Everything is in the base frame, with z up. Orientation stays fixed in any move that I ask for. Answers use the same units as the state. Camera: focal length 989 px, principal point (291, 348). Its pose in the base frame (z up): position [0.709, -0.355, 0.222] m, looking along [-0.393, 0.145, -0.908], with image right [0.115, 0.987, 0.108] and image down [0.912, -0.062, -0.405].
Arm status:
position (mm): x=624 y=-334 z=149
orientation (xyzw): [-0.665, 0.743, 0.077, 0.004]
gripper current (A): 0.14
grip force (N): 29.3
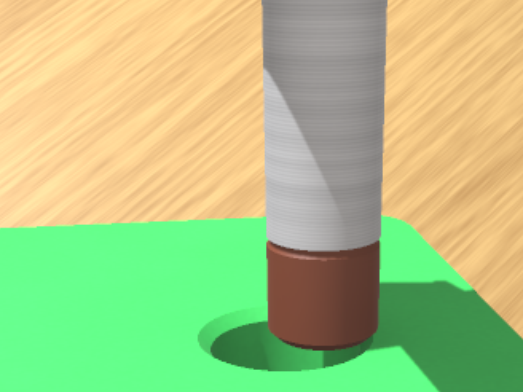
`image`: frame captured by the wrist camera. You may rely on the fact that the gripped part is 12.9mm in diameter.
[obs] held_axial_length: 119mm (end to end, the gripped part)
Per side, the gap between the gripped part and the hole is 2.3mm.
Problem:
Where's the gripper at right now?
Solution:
x=624 y=-334 z=149
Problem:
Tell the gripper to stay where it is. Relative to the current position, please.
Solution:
x=0 y=0 z=0
